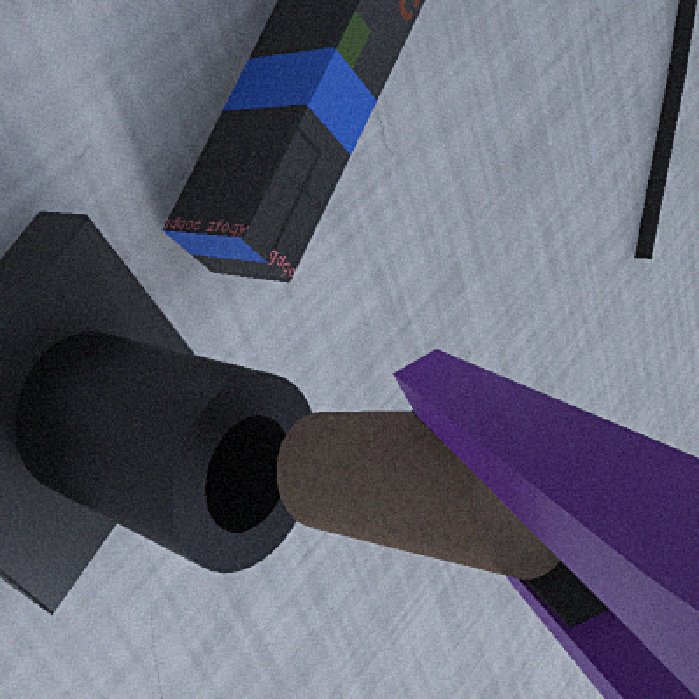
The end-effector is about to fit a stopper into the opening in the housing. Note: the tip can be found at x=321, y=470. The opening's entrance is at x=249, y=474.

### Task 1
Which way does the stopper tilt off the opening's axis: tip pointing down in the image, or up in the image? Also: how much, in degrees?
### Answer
down, 9 degrees
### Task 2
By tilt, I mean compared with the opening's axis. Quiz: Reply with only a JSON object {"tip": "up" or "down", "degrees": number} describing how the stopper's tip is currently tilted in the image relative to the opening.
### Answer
{"tip": "down", "degrees": 9}
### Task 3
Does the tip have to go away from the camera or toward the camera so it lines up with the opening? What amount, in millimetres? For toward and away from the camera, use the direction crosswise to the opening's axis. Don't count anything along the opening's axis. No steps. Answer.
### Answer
toward, 3.2 mm
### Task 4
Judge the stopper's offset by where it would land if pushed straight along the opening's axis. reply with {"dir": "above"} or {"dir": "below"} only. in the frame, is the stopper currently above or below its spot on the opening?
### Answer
{"dir": "above"}
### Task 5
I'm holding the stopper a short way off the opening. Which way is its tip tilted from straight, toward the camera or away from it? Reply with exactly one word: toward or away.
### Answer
away
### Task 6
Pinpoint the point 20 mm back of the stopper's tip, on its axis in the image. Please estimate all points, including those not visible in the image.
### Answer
x=452, y=485
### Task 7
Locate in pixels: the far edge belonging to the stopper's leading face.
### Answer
x=362, y=483
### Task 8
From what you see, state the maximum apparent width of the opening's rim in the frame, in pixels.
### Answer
121 px
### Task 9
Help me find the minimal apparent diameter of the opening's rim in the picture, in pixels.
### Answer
79 px
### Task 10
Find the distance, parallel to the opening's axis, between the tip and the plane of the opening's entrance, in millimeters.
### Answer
8.5 mm
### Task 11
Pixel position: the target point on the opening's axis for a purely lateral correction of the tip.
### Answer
x=298, y=492
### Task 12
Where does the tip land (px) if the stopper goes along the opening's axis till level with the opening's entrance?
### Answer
x=271, y=453
